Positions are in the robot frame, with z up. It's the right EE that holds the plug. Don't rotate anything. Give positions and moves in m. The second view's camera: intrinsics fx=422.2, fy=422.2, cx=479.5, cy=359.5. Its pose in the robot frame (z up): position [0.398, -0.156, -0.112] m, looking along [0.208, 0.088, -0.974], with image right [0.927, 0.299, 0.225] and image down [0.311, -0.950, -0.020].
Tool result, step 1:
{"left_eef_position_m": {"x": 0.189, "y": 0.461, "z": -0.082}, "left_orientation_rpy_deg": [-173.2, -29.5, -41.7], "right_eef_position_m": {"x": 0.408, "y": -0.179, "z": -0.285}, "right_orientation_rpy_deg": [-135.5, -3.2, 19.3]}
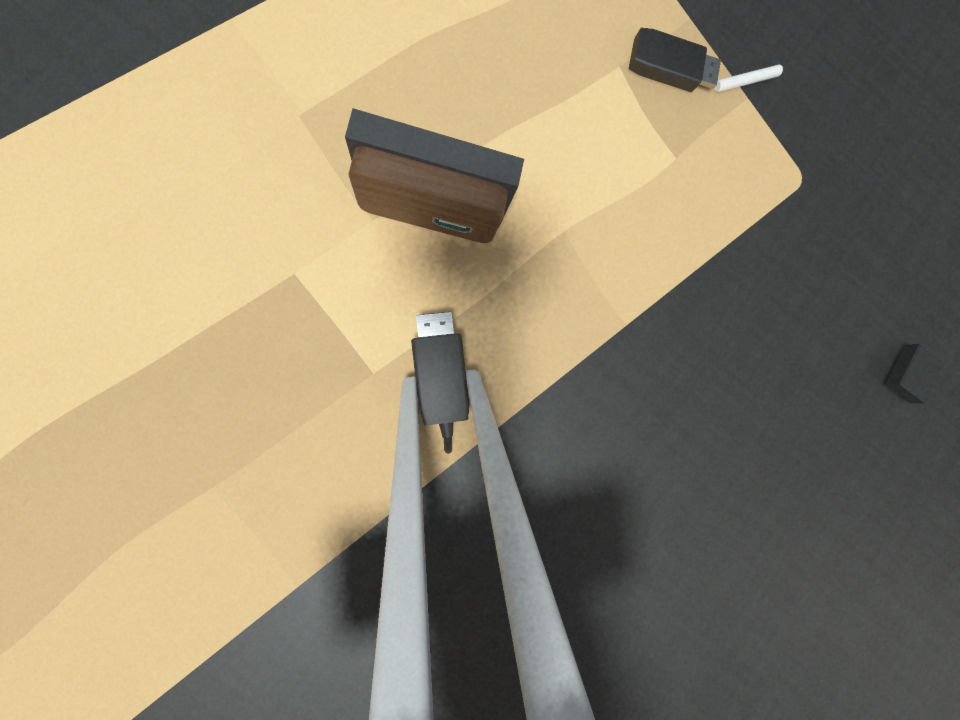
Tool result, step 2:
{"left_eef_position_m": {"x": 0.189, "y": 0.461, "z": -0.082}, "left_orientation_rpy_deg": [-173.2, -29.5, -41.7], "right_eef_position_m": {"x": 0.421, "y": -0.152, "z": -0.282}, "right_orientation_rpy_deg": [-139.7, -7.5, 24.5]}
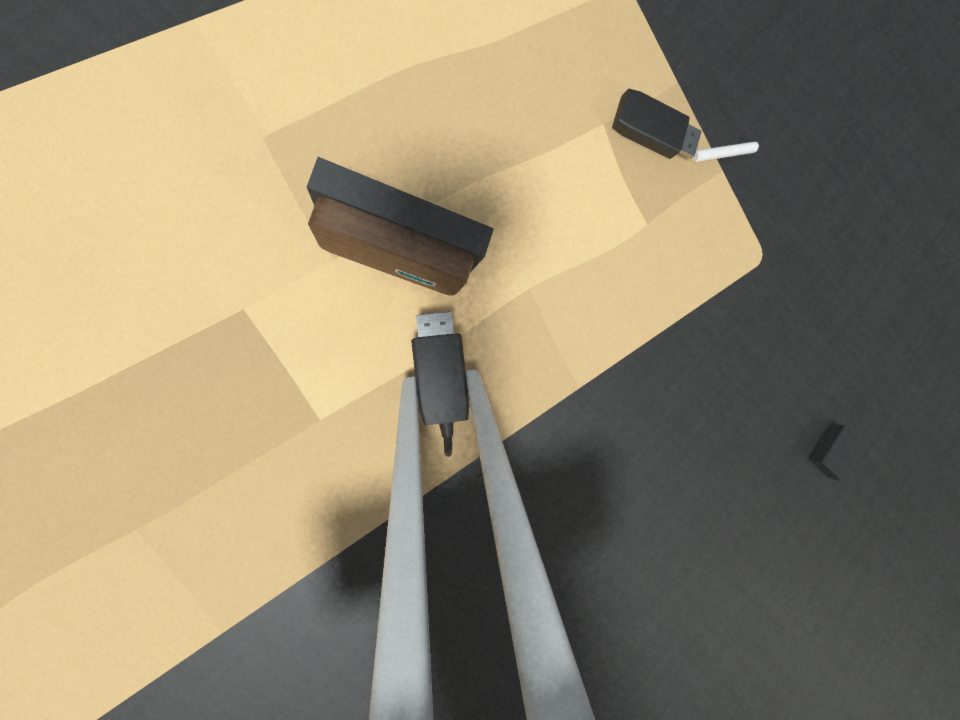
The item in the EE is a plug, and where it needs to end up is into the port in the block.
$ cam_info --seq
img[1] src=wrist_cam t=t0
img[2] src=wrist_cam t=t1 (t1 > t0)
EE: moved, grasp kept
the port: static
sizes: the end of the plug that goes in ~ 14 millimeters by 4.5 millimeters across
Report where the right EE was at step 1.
{"x": 0.408, "y": -0.179, "z": -0.285}
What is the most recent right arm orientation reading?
[-139.7, -7.5, 24.5]
